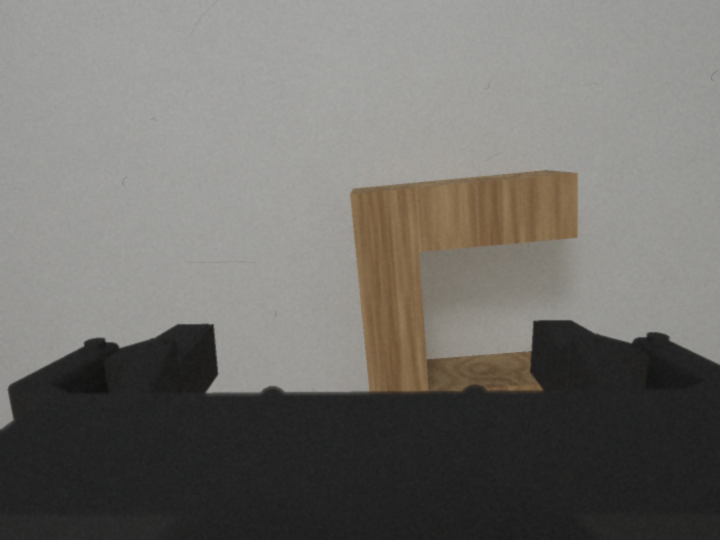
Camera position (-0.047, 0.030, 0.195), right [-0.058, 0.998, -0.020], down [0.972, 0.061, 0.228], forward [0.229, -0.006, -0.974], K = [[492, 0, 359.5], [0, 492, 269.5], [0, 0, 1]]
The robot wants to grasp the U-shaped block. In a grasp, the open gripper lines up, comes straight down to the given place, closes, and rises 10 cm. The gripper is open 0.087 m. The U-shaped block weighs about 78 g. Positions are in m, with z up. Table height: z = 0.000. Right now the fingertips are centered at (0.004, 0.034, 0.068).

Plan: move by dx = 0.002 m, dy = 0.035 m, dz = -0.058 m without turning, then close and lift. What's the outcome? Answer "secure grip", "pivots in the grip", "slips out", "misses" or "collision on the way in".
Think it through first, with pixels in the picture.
Open fingertips: (350, 302) and (573, 300)
Their height above the table: 0.010 m
Way in: clear.
The fingers overlap it by 0.020 m from their tips.
Width at the pads: 0.021 m
Once gripped, the pads press on it head-on.
Weight: about 78 g
Center of mass: (443, 309), 0.020 m horizontally from the middle of where it's gripped
The pads can hold that.
Answer: secure grip
